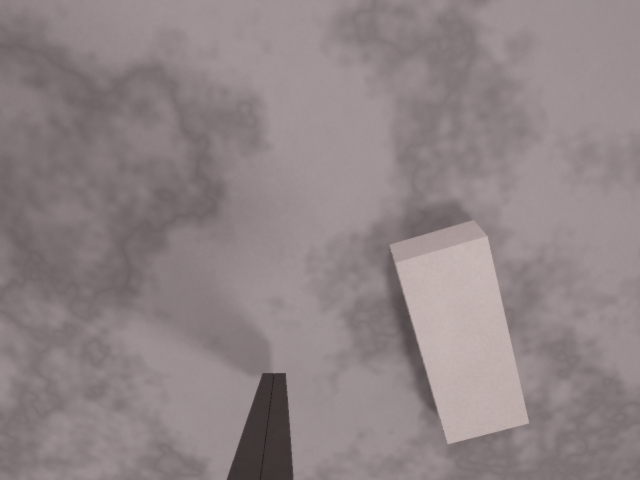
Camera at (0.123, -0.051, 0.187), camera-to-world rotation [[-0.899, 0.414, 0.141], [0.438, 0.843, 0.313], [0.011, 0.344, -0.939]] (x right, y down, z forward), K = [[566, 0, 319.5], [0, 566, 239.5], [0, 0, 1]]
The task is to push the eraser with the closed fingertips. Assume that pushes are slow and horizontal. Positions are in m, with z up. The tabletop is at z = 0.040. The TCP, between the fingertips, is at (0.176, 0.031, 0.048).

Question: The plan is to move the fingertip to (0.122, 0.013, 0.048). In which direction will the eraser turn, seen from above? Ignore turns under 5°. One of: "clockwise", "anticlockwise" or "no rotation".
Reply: clockwise

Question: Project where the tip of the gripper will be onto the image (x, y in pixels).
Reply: (422, 260)
